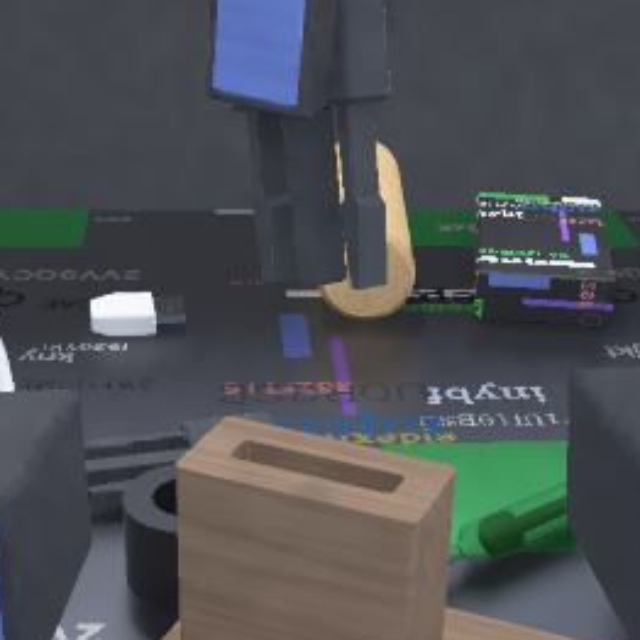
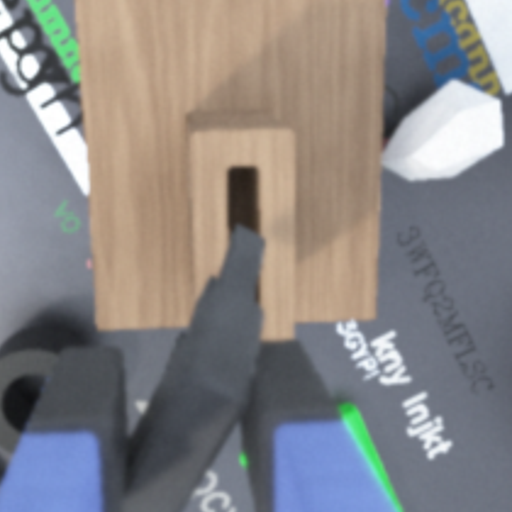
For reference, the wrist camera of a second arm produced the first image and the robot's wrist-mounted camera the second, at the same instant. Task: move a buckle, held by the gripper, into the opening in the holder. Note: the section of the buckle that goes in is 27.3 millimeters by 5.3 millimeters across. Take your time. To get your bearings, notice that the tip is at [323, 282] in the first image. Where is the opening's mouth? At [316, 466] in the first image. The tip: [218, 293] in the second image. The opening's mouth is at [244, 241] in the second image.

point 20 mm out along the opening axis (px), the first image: [319, 352]
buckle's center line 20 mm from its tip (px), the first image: [311, 151]
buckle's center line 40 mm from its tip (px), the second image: [177, 435]
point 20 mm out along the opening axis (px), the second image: [253, 265]
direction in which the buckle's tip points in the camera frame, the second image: [0.13, -0.52, 0.85]
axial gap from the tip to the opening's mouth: 28.8 mm
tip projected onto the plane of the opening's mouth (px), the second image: [210, 254]
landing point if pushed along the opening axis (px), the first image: [319, 445]
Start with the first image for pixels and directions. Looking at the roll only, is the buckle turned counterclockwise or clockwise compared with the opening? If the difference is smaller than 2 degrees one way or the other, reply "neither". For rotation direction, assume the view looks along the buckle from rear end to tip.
clockwise
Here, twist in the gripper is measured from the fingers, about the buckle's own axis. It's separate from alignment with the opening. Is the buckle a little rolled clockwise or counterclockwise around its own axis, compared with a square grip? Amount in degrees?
clockwise, 26 degrees
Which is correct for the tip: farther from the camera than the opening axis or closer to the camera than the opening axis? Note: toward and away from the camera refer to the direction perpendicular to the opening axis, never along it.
farther
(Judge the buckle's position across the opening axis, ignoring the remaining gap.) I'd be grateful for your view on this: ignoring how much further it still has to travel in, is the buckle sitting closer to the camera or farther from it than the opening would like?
farther
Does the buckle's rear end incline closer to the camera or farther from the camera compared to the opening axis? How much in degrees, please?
farther, 15 degrees
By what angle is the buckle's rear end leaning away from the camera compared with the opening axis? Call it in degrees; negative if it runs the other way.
15
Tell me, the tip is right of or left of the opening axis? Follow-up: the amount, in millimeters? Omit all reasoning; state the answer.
right, 0.4 mm
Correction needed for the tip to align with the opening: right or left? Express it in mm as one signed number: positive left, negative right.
0.4
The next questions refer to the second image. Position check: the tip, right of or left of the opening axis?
left
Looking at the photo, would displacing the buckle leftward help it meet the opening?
No
